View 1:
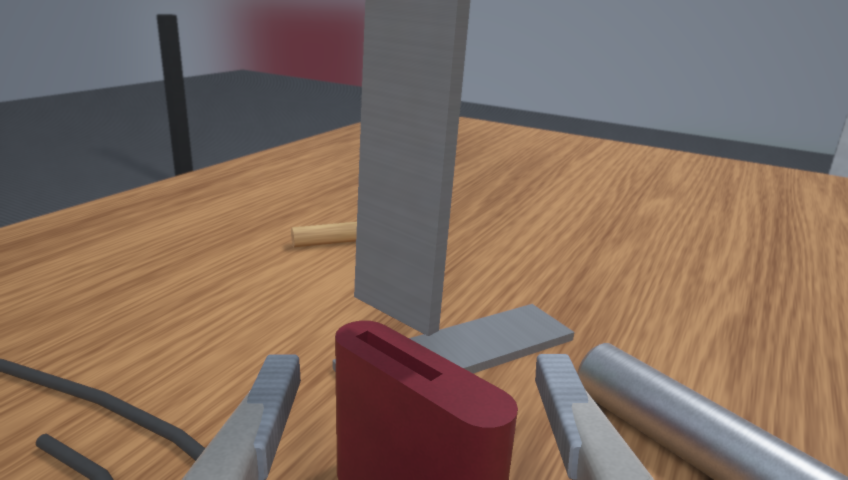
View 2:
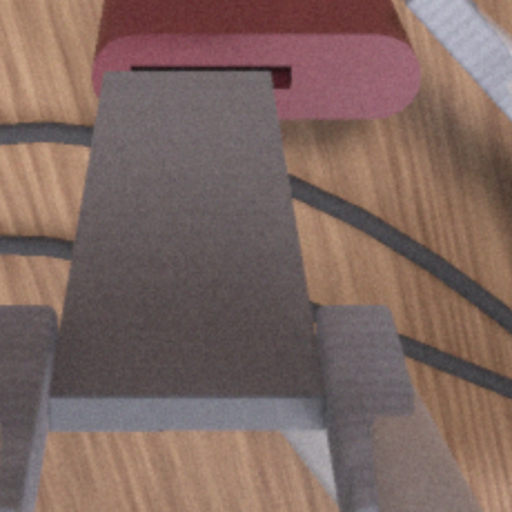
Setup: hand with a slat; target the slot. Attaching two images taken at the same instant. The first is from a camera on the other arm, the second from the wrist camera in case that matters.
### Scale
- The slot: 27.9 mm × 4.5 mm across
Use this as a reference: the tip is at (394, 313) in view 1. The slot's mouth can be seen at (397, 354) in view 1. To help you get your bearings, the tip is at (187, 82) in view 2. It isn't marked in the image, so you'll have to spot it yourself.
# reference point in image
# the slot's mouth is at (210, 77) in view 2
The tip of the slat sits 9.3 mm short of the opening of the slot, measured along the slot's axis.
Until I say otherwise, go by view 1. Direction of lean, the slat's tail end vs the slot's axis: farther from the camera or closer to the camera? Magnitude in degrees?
2° farther
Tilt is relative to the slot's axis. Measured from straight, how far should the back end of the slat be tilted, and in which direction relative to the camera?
2°, toward the camera
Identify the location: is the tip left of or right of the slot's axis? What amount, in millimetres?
1.0 mm left
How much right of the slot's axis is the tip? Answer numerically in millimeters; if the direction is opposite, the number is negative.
-1.0
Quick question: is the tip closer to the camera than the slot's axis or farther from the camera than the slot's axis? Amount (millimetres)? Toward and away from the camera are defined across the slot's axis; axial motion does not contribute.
4.8 mm farther
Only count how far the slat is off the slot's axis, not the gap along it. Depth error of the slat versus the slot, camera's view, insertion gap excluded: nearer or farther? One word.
farther
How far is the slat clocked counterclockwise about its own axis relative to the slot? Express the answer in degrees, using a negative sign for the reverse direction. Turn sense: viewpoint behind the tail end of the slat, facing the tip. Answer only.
0
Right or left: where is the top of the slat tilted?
right
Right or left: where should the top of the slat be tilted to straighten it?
left
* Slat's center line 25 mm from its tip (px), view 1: (400, 224)
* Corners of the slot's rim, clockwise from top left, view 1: (355, 336), (367, 330), (442, 373), (430, 381)
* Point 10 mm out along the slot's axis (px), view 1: (398, 321)
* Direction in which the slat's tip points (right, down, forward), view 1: [-0.07, 0.93, 0.36]
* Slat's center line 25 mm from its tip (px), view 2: (187, 138)
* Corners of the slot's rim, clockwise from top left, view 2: (129, 65), (291, 65), (290, 89), (130, 89)
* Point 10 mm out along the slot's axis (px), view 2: (211, 99)
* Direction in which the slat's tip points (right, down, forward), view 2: [-0.01, -0.31, 0.95]
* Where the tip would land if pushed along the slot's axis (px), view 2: (187, 62)
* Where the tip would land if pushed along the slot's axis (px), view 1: (393, 344)
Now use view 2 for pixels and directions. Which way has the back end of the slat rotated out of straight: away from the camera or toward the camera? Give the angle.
Toward the camera, 3°
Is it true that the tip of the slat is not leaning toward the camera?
Yes
